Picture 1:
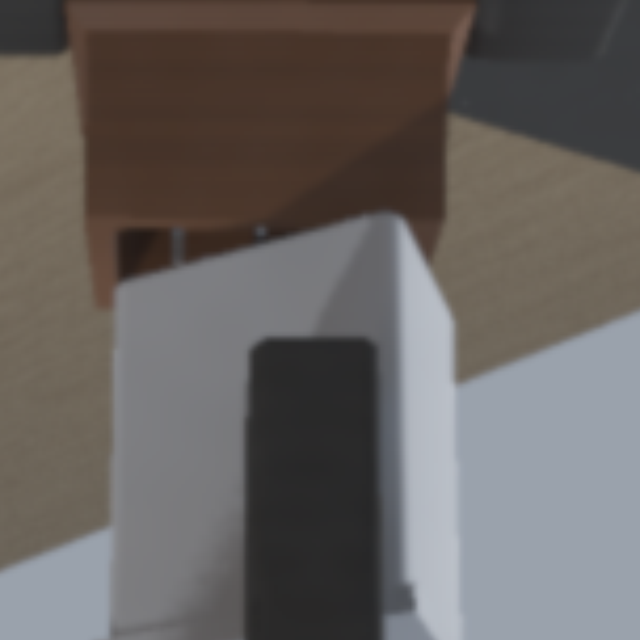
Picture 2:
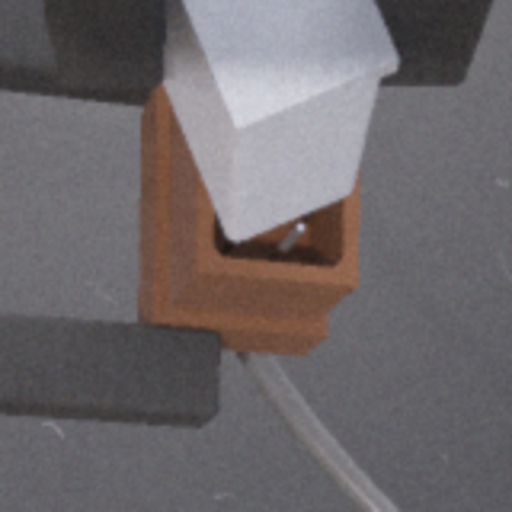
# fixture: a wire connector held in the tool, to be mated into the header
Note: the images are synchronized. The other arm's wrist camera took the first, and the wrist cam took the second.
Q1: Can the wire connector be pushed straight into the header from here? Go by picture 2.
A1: Not yet. Swing the wire connector's tail end 15° right, pivoting on its leading end. Twist it 23° clockwise, as seen from its tail end. Shift the wire connector 3.9 mm right and 1.9 mm down in the image. Then slide it straight in.

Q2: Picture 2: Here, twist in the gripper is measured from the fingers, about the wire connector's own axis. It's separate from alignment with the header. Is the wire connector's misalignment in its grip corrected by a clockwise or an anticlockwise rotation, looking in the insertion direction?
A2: Clockwise

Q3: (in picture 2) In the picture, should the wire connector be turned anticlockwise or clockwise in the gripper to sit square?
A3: clockwise
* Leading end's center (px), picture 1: (285, 303)
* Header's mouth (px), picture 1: (258, 268)
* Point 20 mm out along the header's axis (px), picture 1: (252, 542)
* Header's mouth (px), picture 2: (280, 164)
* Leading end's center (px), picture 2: (256, 127)
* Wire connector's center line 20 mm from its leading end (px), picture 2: (263, 30)
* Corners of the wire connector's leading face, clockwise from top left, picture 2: (155, 64), (282, 9), (358, 192), (230, 246)
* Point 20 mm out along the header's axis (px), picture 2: (345, 81)
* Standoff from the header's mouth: 3.9 mm
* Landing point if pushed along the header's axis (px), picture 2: (245, 143)
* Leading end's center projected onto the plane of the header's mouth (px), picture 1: (286, 248)
